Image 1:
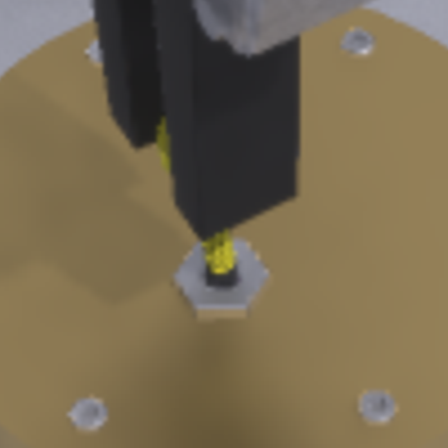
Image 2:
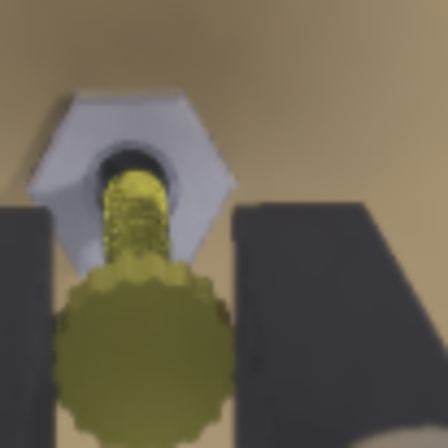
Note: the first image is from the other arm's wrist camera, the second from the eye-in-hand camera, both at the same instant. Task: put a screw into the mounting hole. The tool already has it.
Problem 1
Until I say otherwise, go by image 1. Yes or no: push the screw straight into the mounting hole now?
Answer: No. Swing the screw's rear end 4° right and 3° away from the camera, pivoting on its leading end. Then push it straight in.
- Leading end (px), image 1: (220, 261)
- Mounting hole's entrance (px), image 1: (221, 272)
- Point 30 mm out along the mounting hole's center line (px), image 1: (210, 125)
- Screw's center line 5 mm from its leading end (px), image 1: (216, 240)
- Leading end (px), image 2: (134, 201)
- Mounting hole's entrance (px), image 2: (131, 189)
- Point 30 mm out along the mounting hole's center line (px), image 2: (130, 320)
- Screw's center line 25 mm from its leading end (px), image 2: (143, 347)
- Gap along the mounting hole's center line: 3 mm
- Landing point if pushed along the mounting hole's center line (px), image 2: (134, 190)
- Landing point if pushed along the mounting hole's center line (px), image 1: (221, 273)
